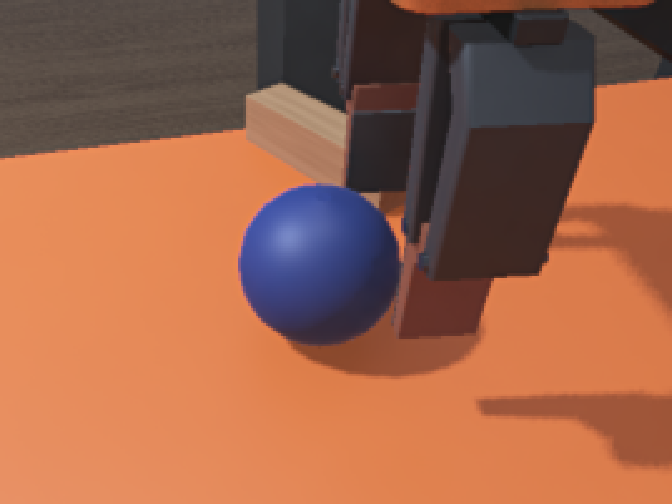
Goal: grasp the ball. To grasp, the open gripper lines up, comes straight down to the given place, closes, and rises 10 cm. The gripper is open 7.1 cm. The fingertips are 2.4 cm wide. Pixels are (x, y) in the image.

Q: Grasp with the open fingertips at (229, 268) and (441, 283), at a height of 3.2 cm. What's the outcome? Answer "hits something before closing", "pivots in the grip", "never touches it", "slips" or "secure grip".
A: secure grip
